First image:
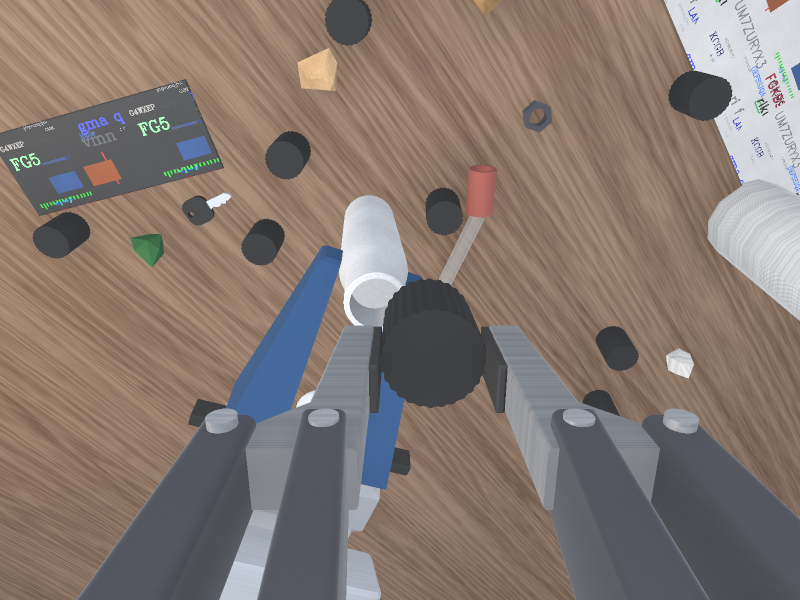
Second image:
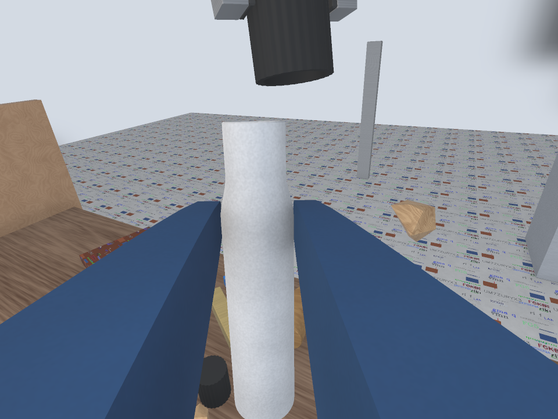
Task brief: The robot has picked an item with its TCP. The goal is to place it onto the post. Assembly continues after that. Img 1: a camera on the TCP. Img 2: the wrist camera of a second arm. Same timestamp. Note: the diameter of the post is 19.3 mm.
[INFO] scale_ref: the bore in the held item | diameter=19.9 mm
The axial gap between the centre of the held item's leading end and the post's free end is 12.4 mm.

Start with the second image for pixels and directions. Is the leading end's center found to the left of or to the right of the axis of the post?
right
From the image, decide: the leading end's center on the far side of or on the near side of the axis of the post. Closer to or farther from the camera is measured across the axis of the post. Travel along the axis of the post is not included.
far side
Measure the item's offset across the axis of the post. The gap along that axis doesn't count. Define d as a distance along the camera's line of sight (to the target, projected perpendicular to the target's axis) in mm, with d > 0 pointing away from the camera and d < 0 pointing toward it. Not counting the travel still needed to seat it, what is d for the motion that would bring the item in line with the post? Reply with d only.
-5
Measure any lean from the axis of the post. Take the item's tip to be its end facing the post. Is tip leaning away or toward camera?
toward
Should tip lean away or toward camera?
away
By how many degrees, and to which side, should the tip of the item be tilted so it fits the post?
6.0° to the left
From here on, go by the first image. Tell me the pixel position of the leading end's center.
(427, 320)
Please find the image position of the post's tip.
(376, 303)
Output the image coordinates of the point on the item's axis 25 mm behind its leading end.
(432, 356)
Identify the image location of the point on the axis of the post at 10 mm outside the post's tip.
(377, 317)
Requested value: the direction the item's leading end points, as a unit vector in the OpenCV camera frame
[0.00, -0.29, 0.96]
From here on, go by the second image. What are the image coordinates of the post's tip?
(253, 121)
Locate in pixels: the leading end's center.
(294, 78)
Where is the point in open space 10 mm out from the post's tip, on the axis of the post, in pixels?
(252, 86)
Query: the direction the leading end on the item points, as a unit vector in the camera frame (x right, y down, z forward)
[0.12, 0.96, 0.24]
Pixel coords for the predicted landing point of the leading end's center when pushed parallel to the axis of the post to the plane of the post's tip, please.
(294, 120)
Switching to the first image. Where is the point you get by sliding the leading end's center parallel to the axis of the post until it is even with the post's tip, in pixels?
(422, 303)
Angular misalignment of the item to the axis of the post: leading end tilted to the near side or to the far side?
far side
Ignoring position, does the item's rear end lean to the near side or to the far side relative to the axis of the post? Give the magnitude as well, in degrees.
near side, 5.9°
